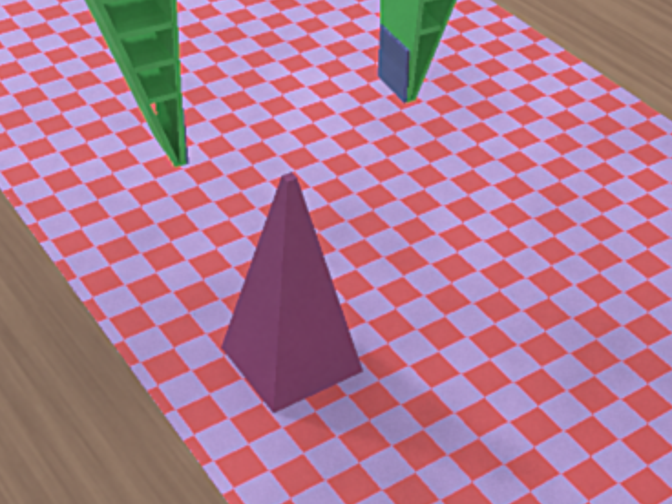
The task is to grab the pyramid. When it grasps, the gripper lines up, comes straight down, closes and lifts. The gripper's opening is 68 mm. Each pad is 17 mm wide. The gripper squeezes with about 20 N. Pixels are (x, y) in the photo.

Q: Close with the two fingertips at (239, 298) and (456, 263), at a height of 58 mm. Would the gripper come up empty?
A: Yes.
